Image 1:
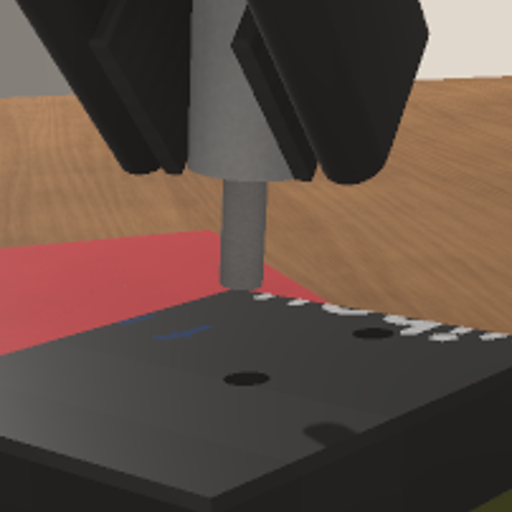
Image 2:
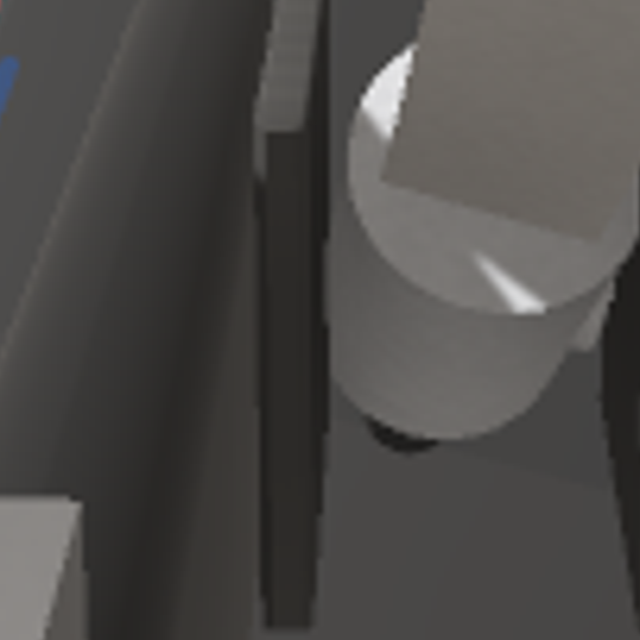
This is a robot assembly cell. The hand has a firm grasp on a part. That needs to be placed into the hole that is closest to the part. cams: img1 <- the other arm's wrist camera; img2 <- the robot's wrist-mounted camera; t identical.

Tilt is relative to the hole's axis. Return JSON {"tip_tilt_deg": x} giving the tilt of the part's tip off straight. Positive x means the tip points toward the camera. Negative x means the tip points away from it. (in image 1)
{"tip_tilt_deg": -3}

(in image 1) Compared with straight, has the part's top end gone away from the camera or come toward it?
Toward

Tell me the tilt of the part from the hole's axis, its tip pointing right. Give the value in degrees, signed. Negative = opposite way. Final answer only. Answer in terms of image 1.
-5

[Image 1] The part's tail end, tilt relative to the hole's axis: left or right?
Right

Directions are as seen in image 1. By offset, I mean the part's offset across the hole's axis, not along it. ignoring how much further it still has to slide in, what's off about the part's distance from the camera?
it's too close

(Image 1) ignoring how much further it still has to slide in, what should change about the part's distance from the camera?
make it farther
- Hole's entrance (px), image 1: [246, 378]
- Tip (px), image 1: [240, 284]
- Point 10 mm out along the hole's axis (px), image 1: [243, 297]
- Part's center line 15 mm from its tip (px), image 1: [246, 153]
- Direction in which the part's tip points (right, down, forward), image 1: [-0.06, 0.90, 0.43]
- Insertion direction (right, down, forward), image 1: [0.02, 0.92, 0.40]
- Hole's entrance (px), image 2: [408, 407]
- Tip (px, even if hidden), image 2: [415, 378]
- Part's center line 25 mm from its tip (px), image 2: [468, 245]
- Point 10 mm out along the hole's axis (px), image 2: [409, 366]
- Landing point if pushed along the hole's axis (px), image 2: [414, 426]
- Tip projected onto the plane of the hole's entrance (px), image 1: [244, 381]
